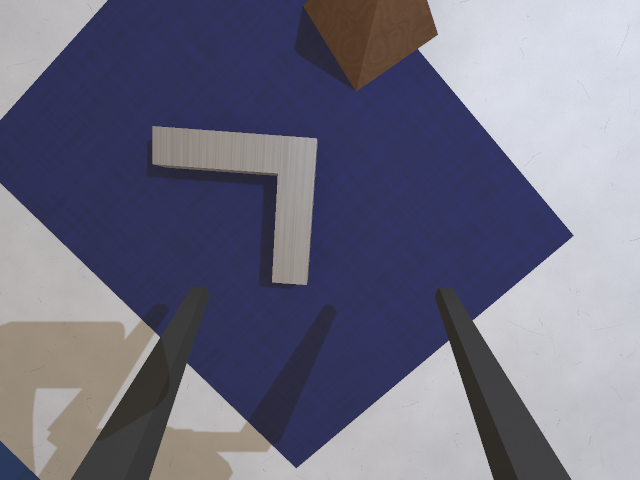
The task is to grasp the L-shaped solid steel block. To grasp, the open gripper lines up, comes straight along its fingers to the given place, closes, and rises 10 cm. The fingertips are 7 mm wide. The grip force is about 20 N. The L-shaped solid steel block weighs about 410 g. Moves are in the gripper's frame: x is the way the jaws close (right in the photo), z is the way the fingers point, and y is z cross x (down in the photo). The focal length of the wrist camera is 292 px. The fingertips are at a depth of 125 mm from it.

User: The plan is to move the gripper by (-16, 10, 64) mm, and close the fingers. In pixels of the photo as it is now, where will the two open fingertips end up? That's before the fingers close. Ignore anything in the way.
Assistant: (217, 218) and (376, 218)

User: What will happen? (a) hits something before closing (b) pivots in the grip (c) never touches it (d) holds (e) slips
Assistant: d

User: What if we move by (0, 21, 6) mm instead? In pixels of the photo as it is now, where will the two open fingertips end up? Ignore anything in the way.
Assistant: (222, 308) and (421, 309)

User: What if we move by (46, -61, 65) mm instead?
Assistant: (316, 92) and (532, 92)

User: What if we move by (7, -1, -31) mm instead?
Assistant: (201, 358) and (483, 360)

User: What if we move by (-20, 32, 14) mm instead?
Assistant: (194, 306) and (375, 307)
